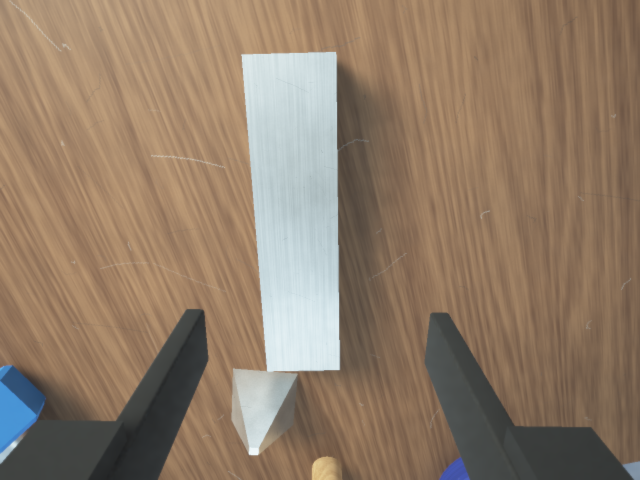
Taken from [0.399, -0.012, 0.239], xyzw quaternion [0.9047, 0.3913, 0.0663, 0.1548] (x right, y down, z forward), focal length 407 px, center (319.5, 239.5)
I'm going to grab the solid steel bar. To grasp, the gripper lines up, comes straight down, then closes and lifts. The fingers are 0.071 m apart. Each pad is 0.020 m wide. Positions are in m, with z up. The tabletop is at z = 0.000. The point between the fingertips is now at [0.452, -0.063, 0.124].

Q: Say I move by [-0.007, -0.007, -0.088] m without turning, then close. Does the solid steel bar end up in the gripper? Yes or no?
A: No

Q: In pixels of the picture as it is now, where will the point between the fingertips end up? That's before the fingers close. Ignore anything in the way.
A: [299, 242]

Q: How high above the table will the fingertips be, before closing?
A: 0.036 m
